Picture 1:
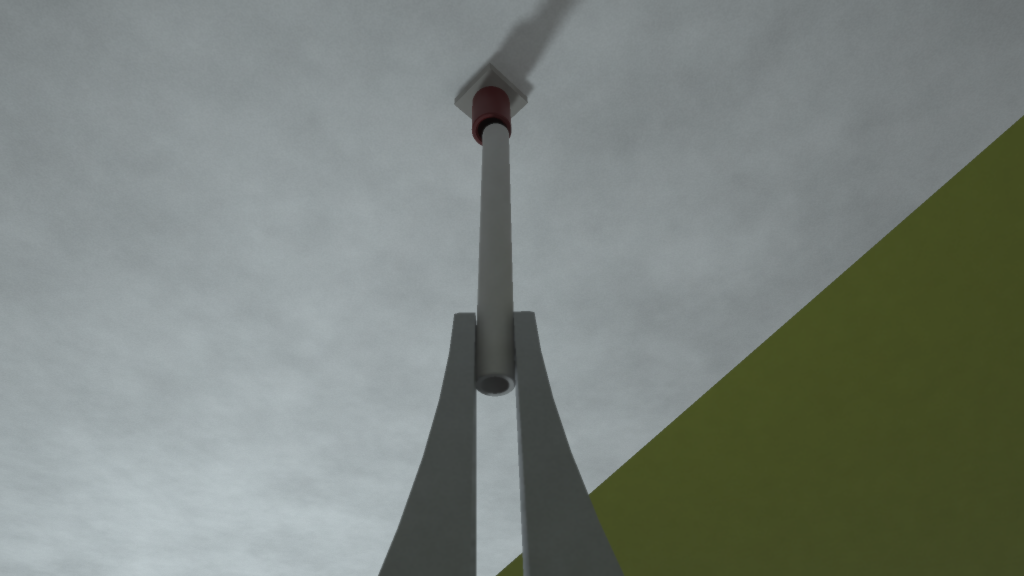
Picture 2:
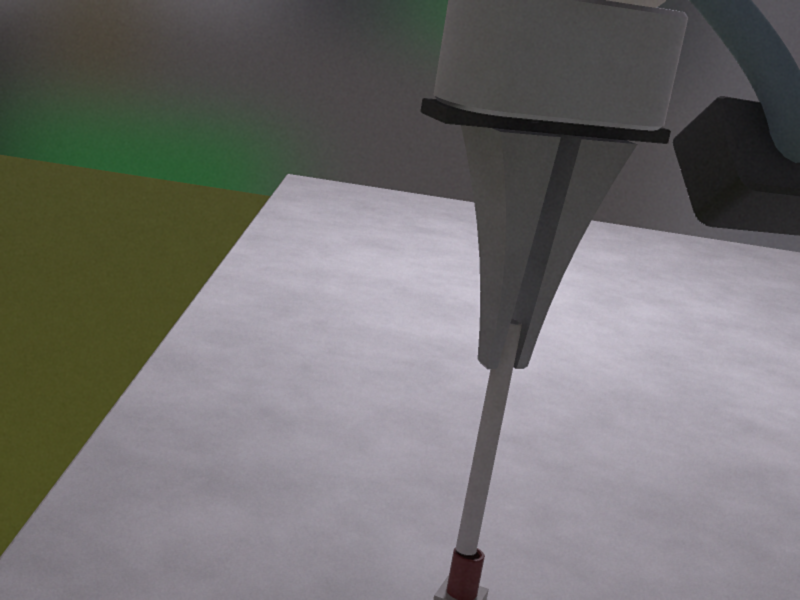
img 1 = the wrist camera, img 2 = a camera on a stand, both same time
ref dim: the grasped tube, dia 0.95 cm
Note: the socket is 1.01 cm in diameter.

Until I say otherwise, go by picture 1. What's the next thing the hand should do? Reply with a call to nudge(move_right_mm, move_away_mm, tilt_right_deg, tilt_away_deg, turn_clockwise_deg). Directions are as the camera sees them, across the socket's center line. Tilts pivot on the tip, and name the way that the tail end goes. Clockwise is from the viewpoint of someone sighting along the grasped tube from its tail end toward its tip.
nudge(-1.4, -0.9, 1, -1, 0)
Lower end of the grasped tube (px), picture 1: [495, 135]
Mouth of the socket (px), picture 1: [491, 131]
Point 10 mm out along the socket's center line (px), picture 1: [492, 146]
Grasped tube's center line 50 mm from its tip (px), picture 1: [495, 223]
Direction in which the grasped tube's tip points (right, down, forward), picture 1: [-0.02, -0.71, 0.70]
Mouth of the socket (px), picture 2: [469, 552]
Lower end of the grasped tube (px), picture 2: [465, 549]
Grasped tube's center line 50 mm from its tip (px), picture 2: [486, 448]
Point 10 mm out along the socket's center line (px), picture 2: [472, 533]
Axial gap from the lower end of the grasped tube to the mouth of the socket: 1 mm
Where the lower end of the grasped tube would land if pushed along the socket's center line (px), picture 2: [465, 552]
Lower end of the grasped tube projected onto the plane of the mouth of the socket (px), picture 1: [495, 133]

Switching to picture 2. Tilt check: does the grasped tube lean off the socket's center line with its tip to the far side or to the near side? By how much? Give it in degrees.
Near side, 1°

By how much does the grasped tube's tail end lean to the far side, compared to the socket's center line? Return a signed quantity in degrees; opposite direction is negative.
1
